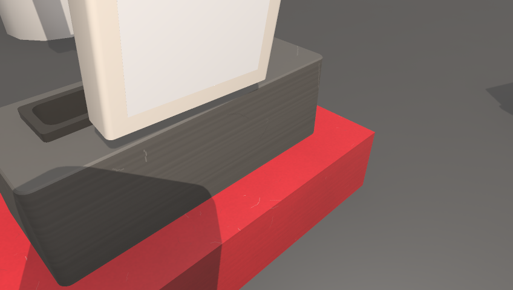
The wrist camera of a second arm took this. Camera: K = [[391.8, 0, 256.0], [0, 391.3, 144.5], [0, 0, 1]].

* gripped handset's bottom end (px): (187, 97)
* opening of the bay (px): (128, 85)
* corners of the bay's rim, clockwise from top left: (28, 108), (186, 54), (210, 66), (48, 127)
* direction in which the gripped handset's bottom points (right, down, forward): [-0.15, 0.72, 0.67]
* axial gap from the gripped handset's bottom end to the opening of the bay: 3.7 mm
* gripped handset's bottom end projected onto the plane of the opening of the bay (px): (188, 110)
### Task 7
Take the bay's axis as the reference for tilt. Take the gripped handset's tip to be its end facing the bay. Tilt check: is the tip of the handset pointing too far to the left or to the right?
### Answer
left
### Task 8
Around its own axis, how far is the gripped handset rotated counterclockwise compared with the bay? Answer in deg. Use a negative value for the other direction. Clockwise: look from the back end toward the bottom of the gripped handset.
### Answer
-1.7
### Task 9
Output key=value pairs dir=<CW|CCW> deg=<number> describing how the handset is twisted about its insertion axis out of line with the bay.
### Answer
dir=CW deg=1.7
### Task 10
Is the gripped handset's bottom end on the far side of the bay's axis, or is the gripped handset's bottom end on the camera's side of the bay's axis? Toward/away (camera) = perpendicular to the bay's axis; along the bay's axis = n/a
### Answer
camera's side
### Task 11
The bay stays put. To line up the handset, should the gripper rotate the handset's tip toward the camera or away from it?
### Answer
Rotate the tip 8.4° toward the camera.
